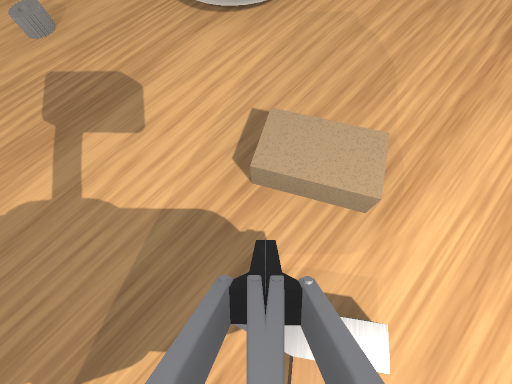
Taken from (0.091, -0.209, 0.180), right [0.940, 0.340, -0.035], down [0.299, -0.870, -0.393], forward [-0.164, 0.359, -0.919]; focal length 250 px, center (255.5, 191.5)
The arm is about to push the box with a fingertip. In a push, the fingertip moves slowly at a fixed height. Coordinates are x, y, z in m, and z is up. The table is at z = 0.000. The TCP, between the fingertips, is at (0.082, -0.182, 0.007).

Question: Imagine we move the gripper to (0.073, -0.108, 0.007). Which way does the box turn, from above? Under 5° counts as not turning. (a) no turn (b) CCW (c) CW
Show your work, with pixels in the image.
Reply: The push goes from (265, 254) to (285, 159).
In the image, it goes mostly up.
The center of mass is at (317, 159). Projected to the push's height, it's at (315, 163).
The push's line passes left of the center of mass.
Pushing up, left of the center of mass, turns it clockwise.
Answer: c

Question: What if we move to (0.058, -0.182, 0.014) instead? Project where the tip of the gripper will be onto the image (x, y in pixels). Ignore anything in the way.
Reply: (231, 239)
